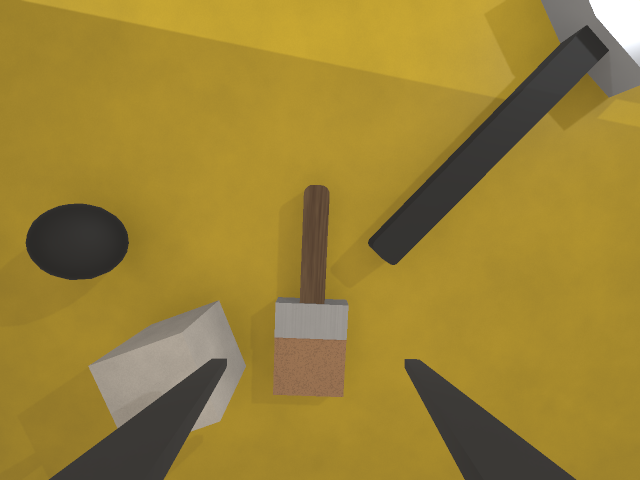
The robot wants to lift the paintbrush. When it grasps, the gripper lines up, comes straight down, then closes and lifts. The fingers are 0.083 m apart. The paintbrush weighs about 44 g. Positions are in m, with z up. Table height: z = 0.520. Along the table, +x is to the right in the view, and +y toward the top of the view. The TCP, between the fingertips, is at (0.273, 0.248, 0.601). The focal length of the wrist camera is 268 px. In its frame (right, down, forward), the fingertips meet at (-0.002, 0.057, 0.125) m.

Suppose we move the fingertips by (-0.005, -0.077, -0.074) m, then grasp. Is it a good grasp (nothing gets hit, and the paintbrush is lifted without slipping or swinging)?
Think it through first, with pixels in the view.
Open fingertips: (255, 404) and (363, 404)
Their height above the table: 0.007 m
Way in: clear.
Between the pads: nothing. They close 0.007 m to the side of it.
Answer: No
